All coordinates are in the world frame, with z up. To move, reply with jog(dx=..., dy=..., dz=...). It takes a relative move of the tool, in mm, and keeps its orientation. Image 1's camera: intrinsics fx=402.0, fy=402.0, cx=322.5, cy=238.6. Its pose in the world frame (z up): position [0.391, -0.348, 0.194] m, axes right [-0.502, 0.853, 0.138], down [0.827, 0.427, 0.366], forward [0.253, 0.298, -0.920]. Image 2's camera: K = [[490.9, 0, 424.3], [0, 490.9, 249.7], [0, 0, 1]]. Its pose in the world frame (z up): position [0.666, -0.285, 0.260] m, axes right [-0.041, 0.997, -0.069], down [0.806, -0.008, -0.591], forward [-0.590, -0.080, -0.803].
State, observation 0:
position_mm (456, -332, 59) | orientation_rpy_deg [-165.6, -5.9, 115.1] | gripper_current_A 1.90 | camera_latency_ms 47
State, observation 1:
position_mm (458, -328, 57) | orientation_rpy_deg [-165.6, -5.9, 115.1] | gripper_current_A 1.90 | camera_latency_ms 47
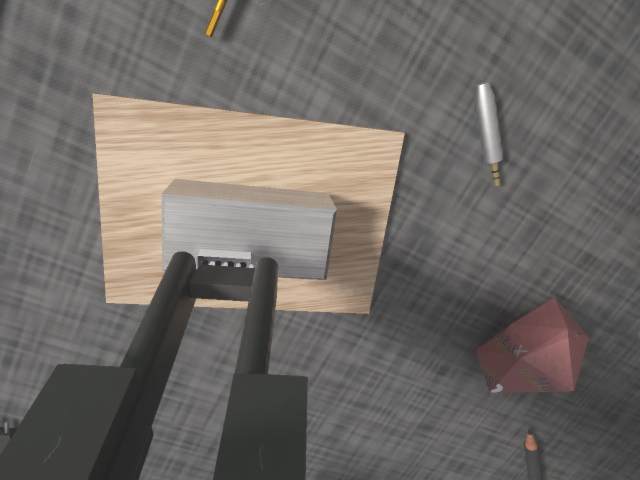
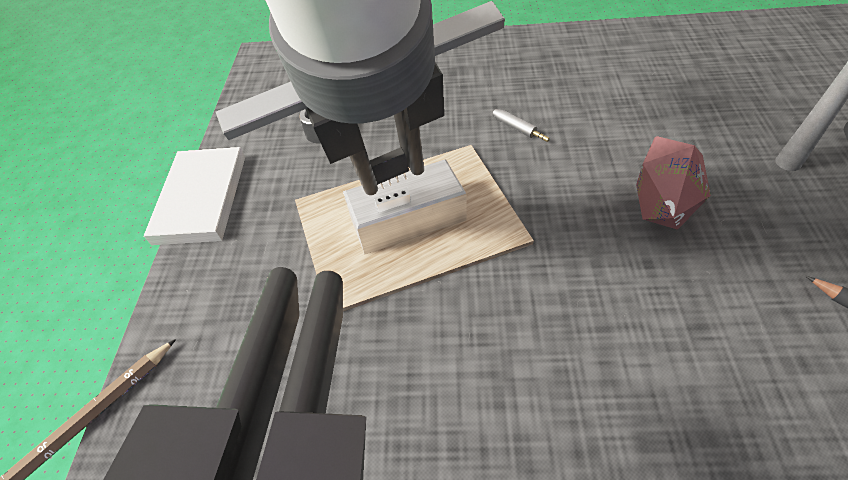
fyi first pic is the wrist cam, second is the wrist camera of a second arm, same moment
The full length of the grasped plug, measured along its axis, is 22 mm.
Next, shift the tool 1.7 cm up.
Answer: jog(dx=0, dy=0, dz=17)
